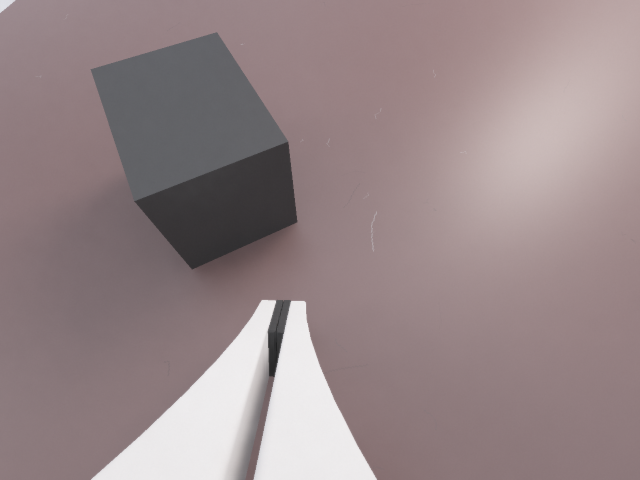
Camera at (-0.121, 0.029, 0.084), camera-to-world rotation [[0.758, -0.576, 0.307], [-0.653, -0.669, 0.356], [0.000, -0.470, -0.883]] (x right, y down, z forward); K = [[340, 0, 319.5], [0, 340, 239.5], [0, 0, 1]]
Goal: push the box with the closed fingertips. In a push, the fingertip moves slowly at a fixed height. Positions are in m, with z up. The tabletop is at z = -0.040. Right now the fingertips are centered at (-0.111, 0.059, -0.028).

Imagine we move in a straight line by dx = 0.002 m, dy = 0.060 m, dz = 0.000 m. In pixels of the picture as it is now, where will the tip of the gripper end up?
(194, 203)

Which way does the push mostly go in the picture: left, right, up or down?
up

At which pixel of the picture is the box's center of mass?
(204, 153)

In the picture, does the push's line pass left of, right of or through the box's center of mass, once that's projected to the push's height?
Left of it

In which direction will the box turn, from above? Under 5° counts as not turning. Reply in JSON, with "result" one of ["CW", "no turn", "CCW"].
{"result": "CW"}

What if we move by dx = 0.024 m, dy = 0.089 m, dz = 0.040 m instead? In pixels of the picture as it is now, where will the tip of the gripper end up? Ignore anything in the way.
(171, 50)
